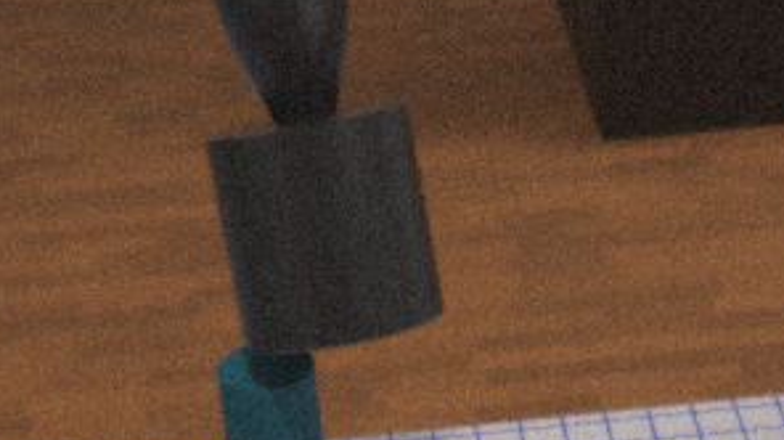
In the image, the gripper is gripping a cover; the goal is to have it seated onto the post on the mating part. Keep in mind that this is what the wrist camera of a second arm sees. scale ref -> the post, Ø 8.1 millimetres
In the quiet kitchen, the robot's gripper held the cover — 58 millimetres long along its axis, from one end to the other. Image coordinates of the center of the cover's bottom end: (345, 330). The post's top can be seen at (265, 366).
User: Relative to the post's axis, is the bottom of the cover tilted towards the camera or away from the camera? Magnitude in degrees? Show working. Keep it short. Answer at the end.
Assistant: If it were straight, the cover would be seen about 61° from end-on
It's seen about 81° from end-on
Its back end leans 81 - 61 = 20° away from the camera, so its bottom points towards the camera
So: Towards, 20°
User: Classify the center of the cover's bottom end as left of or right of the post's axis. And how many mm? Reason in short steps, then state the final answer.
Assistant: Bottom at (345, 330), post at (265, 366)
Gap along the axis ≈ 3.0 mm
Pushed straight on, it lands at (348, 362)
Its miss has a component of 82.7 px right
Scale that way ≈ 12.25 px/mm
Offset = 82.7 / 12.25 = 6.8 mm
So: Right, 6.8 mm
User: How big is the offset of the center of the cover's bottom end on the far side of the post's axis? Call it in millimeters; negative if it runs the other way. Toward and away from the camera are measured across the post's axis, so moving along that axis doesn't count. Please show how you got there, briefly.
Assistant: Bottom at (345, 330), post at (265, 366)
Gap along the axis ≈ 3.0 mm
Pushed straight on, it lands at (348, 362)
Its miss has a component of 4.9 px towards the camera
Scale that way ≈ 6.07 px/mm
Offset = 4.9 / 6.07 = 0.8 mm
So: -0.8
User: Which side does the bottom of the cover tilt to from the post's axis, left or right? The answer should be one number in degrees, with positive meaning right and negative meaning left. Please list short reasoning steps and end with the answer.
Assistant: Bottom at (345, 330)
20 mm back along its center line: (299, 86)
If it were straight, that would be at (322, 105)
The difference has a component of 20.3 px left
At about 12.74 px/mm, that's 20.3 / 12.74 = 1.6 mm
Its back end leans asin(1.6 / 20) = 5° that way, so its bottom points right
So: 5
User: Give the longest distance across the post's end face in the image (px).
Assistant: 99 px
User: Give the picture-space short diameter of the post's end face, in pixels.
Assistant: 49 px
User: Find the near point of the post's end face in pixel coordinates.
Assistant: (267, 391)
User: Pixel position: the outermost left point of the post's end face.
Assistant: (216, 371)
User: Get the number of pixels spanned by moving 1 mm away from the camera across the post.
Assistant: 6.1
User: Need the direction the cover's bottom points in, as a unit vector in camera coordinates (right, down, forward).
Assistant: [0.18, 0.97, 0.16]
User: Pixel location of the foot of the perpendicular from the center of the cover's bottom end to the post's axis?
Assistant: (261, 334)
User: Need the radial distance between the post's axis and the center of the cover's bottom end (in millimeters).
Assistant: 6.8 mm
